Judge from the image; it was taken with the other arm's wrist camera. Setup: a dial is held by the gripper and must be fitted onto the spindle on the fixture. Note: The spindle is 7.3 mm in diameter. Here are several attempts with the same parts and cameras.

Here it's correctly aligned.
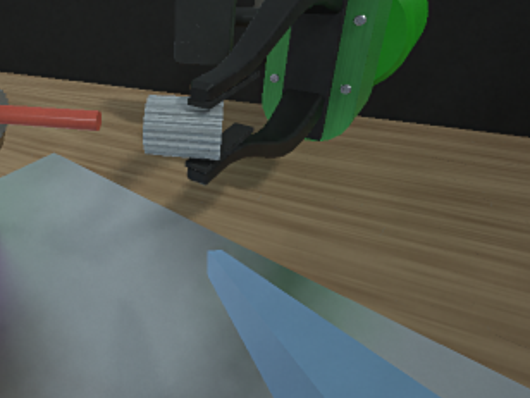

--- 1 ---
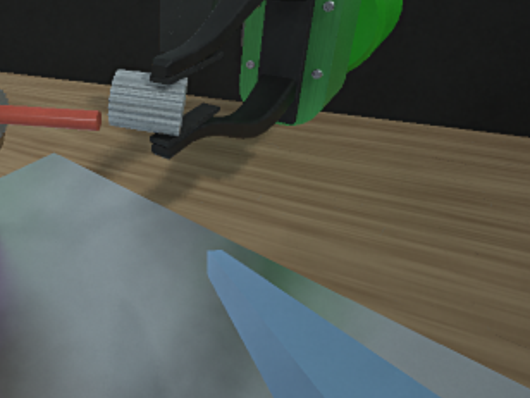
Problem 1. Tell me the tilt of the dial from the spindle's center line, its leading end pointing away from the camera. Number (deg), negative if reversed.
-2
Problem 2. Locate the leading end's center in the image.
x=115, y=97
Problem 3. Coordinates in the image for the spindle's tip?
x=98, y=121

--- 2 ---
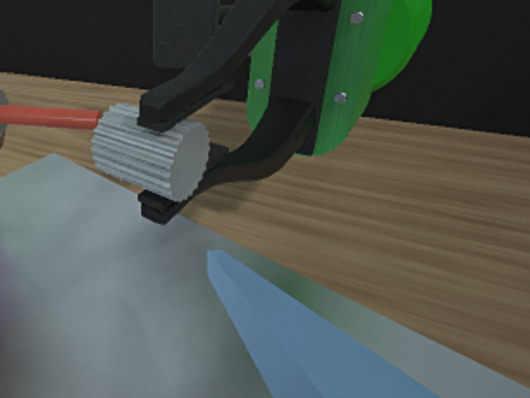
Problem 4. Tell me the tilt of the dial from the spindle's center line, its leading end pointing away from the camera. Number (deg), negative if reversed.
+22
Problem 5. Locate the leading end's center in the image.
x=114, y=138
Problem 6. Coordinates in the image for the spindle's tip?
x=98, y=121

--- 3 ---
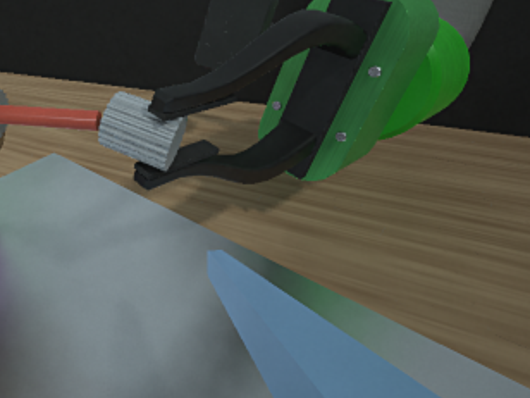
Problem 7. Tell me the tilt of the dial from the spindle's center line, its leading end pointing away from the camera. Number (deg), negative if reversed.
+5
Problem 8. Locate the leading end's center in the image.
x=111, y=118
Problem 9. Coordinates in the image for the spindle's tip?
x=98, y=121

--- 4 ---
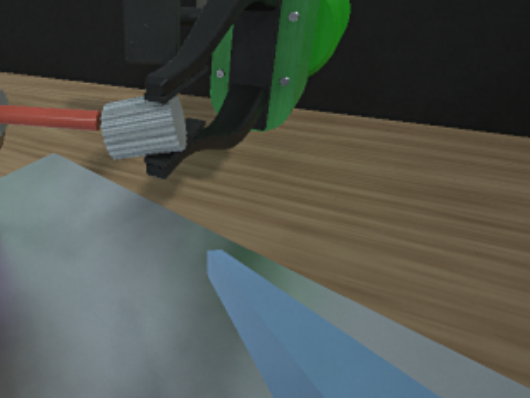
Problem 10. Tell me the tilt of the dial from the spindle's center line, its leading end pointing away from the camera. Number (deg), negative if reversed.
+7
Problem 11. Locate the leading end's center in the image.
x=112, y=131
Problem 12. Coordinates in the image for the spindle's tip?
x=98, y=121

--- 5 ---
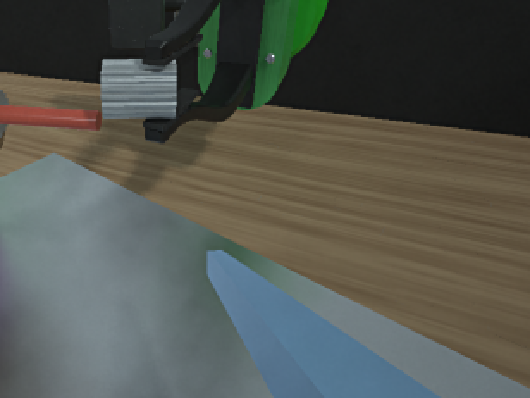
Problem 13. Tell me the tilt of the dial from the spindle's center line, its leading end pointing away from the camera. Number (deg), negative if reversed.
-10
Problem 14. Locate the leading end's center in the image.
x=103, y=89
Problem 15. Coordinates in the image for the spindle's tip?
x=98, y=121
